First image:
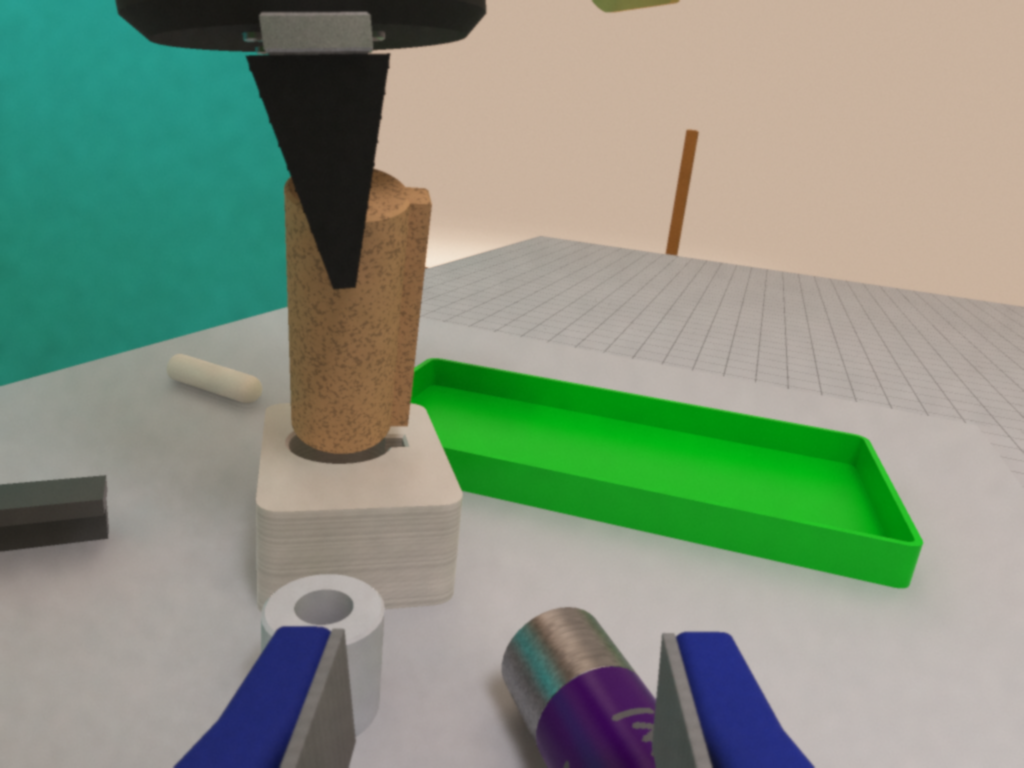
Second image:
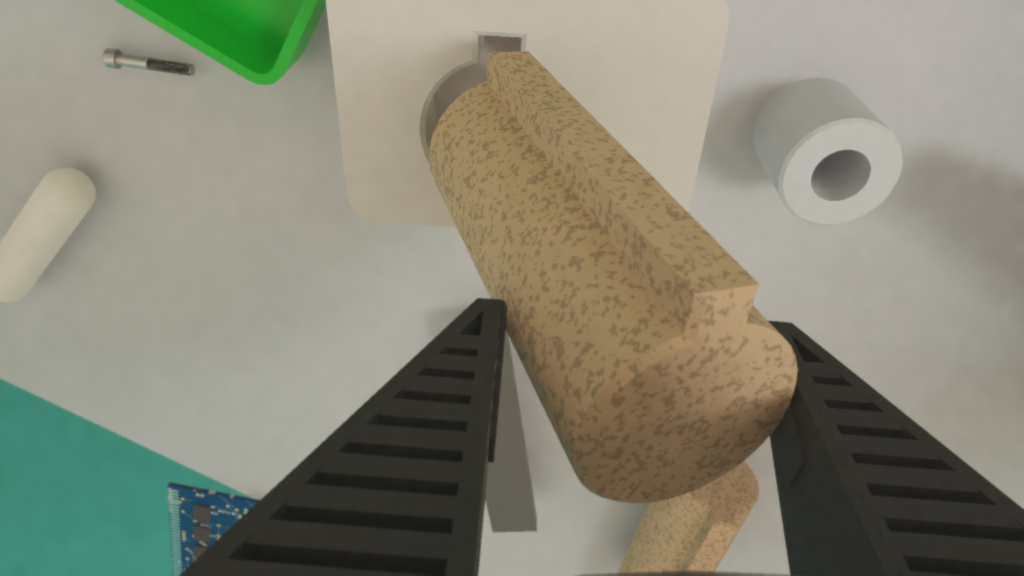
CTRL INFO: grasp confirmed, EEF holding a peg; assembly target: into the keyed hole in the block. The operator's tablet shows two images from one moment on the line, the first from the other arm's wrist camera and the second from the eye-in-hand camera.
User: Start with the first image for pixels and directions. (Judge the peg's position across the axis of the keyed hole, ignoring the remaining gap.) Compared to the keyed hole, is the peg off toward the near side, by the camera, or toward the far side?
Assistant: Toward the near side, 1.4 mm.

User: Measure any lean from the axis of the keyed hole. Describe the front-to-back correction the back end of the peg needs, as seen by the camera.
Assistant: Leaning away from the camera

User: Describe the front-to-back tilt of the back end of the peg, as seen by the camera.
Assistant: Leaning toward the camera

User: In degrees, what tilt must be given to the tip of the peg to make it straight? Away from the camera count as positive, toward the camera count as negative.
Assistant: -21°
